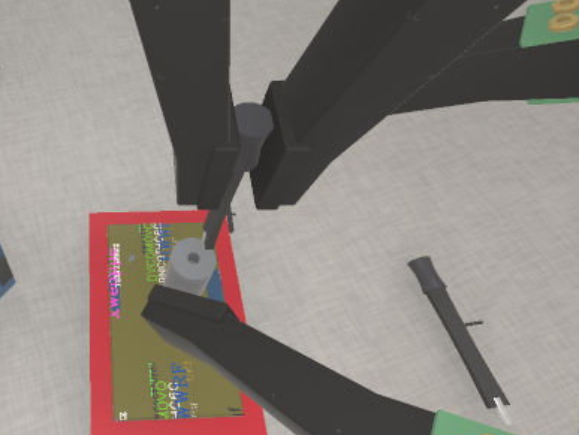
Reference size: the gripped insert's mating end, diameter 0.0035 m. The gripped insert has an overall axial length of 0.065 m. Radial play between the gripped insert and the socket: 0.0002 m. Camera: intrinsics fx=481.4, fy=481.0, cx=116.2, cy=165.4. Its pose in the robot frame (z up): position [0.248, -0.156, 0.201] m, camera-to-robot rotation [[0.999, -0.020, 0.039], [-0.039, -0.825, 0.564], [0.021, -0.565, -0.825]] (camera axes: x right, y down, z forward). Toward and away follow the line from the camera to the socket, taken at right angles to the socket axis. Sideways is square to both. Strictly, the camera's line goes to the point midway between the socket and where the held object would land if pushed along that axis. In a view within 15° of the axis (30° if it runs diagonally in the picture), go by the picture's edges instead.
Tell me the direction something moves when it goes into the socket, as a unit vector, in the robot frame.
[0.00, 0.00, -1.00]
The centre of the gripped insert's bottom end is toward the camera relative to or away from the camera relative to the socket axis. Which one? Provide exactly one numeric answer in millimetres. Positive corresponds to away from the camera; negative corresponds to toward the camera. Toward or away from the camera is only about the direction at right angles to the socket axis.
5.0
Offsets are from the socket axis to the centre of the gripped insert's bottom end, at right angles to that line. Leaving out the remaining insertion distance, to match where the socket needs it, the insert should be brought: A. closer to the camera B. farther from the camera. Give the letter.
A
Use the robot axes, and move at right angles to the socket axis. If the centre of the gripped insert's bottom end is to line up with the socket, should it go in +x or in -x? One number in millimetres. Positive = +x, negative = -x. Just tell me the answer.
-4.0
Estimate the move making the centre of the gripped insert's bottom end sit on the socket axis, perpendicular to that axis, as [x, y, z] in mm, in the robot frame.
[-4.0, -3.5, 0.0]
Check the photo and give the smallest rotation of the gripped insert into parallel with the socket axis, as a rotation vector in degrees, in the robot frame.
[-1, 1, 0]
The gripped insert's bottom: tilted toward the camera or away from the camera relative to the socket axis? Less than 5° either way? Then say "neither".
neither
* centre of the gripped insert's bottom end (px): (205, 245)
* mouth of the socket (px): (193, 258)
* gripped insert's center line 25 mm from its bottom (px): (218, 209)
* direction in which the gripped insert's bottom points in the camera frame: [0.00, 0.55, 0.83]
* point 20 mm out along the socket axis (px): (204, 230)
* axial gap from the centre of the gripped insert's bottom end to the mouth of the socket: 1.5 mm
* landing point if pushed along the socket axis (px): (204, 247)
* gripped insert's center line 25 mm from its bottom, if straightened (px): (220, 207)
